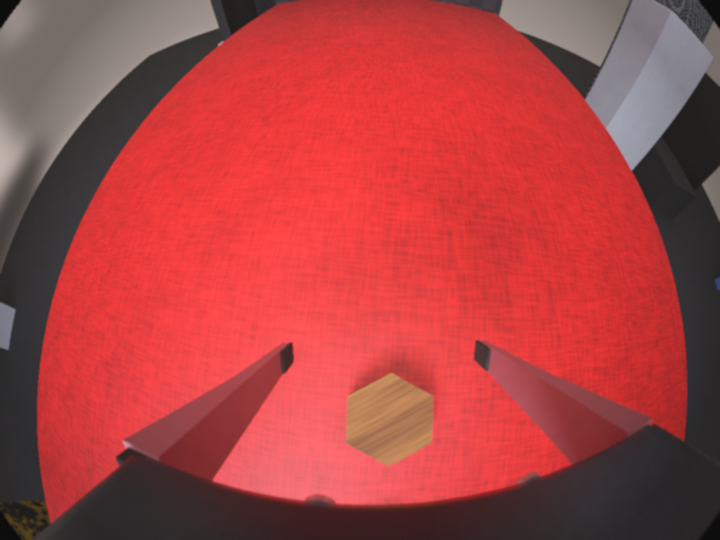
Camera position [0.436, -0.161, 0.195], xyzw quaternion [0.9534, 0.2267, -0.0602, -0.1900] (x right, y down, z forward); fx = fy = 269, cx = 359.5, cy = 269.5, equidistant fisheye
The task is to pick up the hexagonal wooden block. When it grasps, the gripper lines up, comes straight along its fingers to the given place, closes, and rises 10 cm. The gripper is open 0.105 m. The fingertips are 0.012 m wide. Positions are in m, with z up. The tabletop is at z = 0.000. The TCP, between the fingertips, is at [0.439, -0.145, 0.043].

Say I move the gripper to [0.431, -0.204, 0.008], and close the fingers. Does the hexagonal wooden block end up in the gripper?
No.

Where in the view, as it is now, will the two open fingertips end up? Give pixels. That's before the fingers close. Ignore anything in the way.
[259, 420] and [410, 428]

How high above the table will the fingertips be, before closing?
0.008 m
